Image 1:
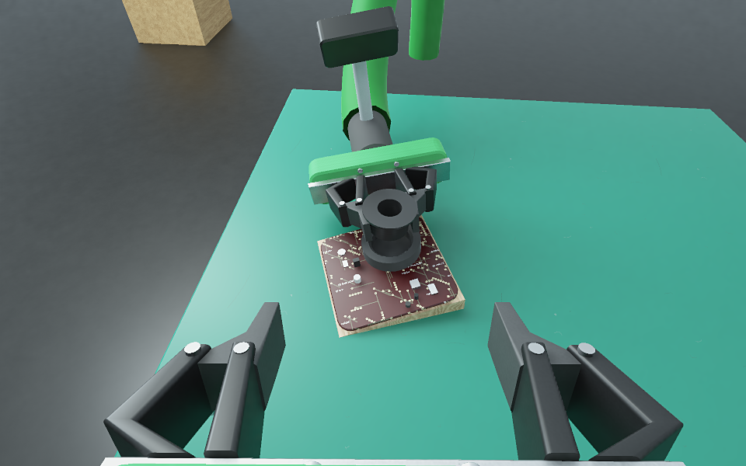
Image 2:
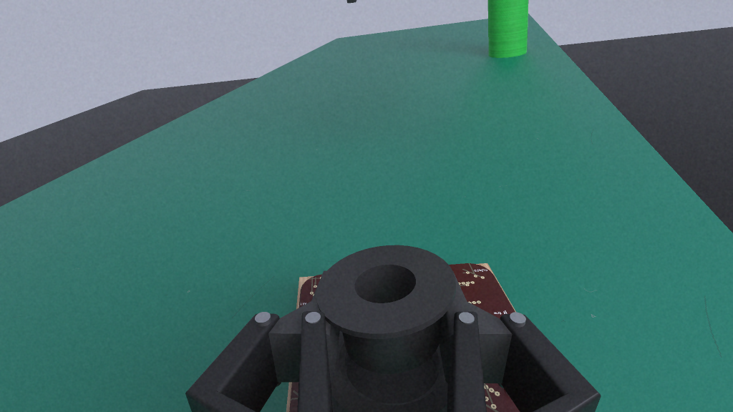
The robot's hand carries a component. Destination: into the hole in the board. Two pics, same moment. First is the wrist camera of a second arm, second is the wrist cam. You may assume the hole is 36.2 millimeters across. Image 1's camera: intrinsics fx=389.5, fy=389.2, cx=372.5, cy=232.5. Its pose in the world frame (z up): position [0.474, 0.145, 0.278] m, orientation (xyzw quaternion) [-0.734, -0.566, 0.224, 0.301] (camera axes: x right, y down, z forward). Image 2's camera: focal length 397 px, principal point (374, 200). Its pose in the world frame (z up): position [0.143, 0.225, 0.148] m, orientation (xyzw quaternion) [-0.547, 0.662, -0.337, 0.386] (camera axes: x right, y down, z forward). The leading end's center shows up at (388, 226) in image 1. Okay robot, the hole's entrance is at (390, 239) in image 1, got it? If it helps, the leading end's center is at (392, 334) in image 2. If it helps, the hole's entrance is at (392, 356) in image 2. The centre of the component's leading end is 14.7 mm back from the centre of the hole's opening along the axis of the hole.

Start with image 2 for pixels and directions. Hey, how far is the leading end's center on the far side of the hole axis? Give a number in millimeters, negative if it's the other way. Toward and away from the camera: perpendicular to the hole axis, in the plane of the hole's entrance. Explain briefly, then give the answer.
Image 2: leading end at (392, 334), hole at (392, 356)
Image 1: leading end at (388, 226), hole at (390, 239)
Let g be the gap along the axis, d the offset away from image 2's camera, and s the offset to the right in image 2
s ≈ -0.1 mm
In image 2 it looks 7.3 mm out along the axis: 0.65 g + 0.76 d = 7.3
In image 1 it looks 11.9 mm out along the axis: 0.66 g - 0.75 d - 0.04 s = 11.9
Solving: g = 14.7 mm, d = -2.9 mm
=> -2.9
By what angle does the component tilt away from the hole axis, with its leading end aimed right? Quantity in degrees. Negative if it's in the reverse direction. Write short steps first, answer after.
Leading end at (392, 334)
20 mm back along its center line: (386, 289)
If it were straight, that would be at (392, 290)
The difference has a component of 6.6 px left
At about 3.0 px/mm, that's 6.6 / 3.0 = 2.2 mm
Its rear end leans asin(2.2 / 20) = 6° that way, so its leading end points right
=> 6
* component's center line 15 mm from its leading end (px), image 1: (389, 214)
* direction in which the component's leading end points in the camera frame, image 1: [0.00, 0.65, 0.76]
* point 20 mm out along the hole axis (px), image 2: (392, 317)
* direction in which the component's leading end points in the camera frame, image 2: [0.12, 0.90, 0.43]
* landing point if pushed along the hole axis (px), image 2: (391, 362)
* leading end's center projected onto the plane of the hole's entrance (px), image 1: (390, 237)
